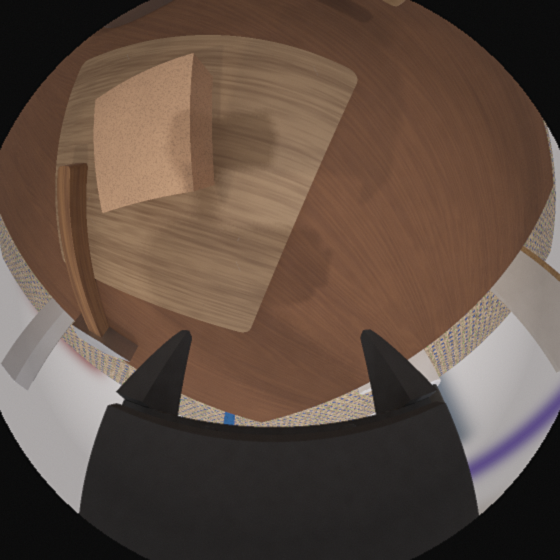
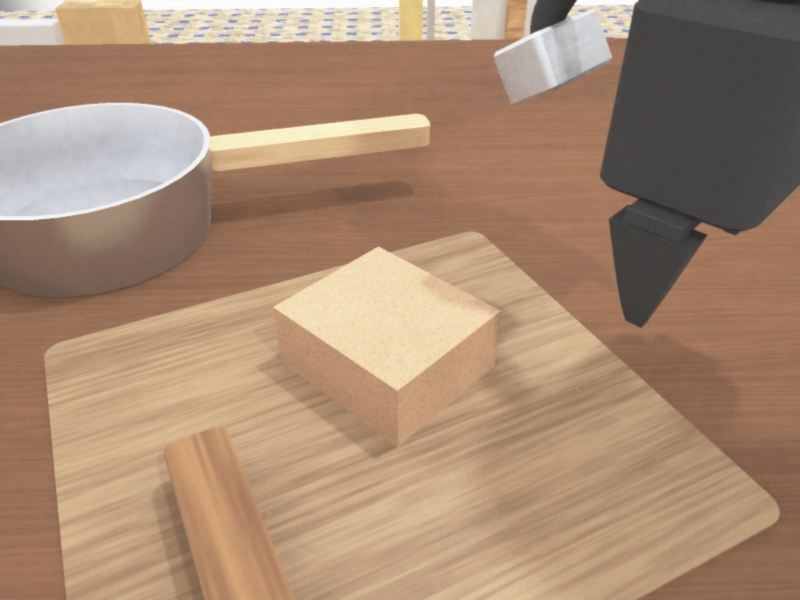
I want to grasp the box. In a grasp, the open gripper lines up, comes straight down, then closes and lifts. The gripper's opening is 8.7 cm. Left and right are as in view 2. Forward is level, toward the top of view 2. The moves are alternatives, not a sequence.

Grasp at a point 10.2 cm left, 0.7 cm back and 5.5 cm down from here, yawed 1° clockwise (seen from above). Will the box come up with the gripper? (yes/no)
yes

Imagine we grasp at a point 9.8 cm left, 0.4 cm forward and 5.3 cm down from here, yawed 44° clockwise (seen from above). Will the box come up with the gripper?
No.

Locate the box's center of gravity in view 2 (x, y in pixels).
(387, 337)

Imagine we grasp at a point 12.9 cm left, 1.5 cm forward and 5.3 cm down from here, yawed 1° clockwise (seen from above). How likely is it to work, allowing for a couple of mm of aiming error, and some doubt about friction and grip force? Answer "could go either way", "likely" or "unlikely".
likely

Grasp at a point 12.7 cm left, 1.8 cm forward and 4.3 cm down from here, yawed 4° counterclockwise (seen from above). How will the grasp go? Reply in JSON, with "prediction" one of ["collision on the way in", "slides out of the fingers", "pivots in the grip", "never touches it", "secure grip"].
{"prediction": "secure grip"}

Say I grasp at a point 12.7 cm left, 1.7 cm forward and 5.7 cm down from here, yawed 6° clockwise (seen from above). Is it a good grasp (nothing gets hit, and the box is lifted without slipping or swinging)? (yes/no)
yes

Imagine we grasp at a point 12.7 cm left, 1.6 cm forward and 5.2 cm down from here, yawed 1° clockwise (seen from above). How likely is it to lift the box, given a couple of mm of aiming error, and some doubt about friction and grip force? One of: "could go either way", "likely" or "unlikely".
likely

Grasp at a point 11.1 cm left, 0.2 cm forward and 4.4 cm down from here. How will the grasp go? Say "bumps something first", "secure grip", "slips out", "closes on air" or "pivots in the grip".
secure grip

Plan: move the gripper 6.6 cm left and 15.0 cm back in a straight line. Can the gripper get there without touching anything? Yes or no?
Yes

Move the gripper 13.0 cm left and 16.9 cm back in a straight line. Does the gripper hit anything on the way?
No
